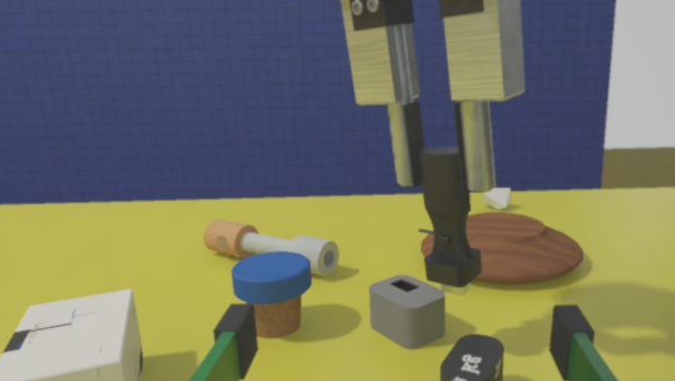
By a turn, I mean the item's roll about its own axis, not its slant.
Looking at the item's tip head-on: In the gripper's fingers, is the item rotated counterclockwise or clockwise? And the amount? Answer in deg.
0°
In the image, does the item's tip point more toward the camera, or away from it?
Away
